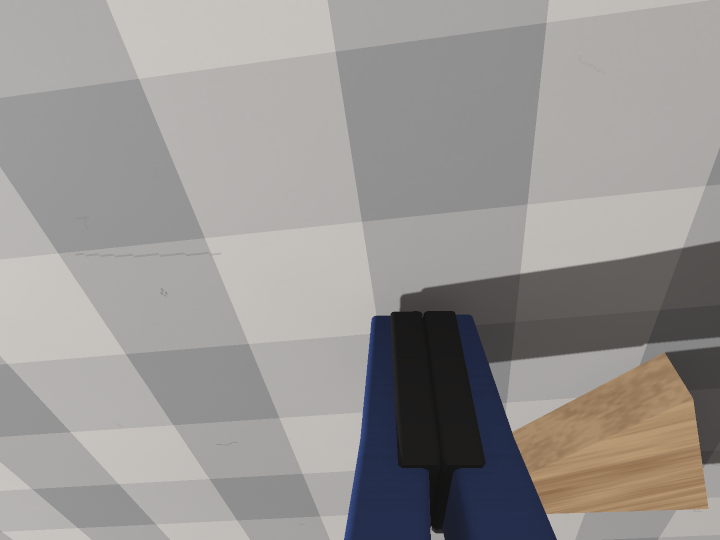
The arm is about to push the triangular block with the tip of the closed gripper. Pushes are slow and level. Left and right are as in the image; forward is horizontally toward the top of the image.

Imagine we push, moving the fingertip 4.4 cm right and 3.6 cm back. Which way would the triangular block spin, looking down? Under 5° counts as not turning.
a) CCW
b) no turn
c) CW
b

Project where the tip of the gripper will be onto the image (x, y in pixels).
(579, 445)

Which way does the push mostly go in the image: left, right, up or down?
right

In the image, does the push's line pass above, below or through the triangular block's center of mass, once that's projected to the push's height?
Through it
